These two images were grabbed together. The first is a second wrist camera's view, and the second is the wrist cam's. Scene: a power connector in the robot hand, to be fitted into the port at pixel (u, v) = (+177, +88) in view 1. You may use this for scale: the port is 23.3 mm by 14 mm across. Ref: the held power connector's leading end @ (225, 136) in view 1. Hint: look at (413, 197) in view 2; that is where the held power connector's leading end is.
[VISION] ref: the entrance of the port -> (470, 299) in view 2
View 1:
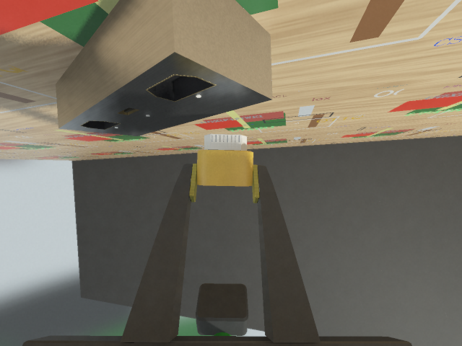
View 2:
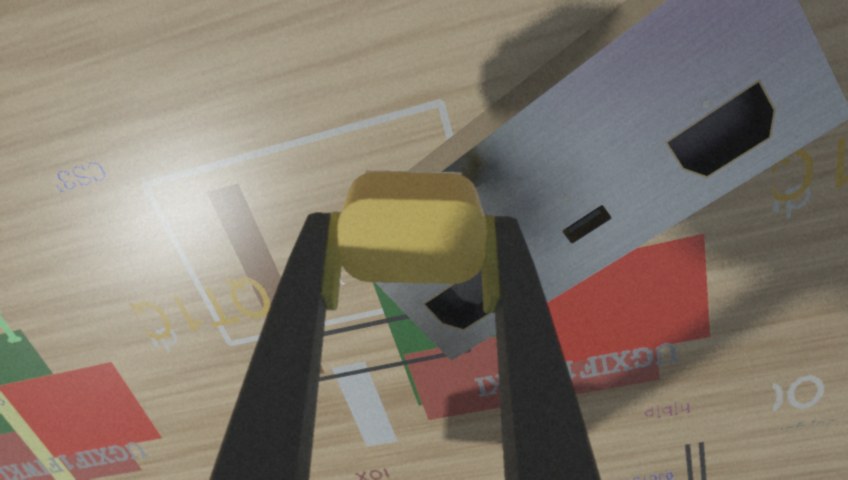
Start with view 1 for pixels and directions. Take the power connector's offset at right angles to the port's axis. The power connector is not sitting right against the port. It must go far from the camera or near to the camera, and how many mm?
Near to the camera, by 34 mm.
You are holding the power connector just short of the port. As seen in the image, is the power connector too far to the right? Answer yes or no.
Yes
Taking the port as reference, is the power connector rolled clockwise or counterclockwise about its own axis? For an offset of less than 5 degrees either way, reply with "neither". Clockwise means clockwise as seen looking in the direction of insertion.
clockwise
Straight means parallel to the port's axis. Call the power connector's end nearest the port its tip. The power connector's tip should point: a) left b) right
a
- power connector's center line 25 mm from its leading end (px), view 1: (224, 182)
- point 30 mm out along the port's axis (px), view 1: (181, 173)
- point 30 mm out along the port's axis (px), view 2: (474, 367)
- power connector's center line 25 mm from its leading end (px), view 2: (412, 241)
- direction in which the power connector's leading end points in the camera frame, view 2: [-0.01, -0.43, 0.90]
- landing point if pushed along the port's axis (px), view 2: (416, 181)
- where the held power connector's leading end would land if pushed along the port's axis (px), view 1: (224, 113)
